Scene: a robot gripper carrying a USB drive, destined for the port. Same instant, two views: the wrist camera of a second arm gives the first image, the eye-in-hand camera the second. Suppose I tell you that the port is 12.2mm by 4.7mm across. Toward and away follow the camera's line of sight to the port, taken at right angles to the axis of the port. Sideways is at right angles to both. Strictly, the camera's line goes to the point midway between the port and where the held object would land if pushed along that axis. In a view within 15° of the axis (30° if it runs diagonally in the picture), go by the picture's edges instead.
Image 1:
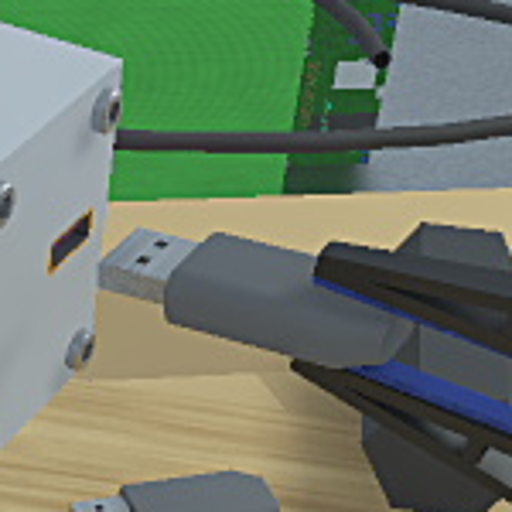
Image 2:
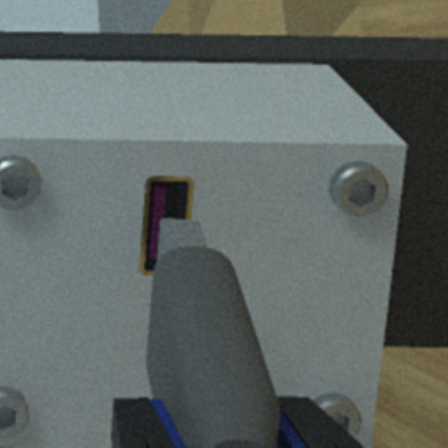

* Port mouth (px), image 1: x=70, y=240
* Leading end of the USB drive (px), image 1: x=117, y=257
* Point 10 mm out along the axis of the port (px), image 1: x=130, y=261
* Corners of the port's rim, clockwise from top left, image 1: x=51, y=245, x=91, y=209, x=88, y=236, x=49, y=272
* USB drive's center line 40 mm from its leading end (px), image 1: x=375, y=324
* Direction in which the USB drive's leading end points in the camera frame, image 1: [-0.82, -0.30, 0.50]
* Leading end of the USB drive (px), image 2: x=176, y=264
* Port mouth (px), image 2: x=166, y=226
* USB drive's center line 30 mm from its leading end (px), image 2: x=213, y=412
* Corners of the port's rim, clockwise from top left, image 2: x=150, y=180, x=189, y=181, x=181, y=272, x=143, y=271
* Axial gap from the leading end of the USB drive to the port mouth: 8.2 mm
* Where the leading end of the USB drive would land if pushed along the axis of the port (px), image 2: x=160, y=233
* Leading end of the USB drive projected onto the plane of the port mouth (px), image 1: x=67, y=239
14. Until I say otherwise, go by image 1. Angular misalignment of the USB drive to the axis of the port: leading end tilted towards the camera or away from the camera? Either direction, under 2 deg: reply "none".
Away
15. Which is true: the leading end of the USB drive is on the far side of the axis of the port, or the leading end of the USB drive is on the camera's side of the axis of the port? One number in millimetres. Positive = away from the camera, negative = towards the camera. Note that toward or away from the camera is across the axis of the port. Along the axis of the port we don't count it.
-1.2
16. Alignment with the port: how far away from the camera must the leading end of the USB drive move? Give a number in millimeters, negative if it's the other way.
1.2
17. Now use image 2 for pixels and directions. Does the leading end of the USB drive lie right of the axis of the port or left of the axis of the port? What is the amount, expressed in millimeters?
Left, 1.0 mm
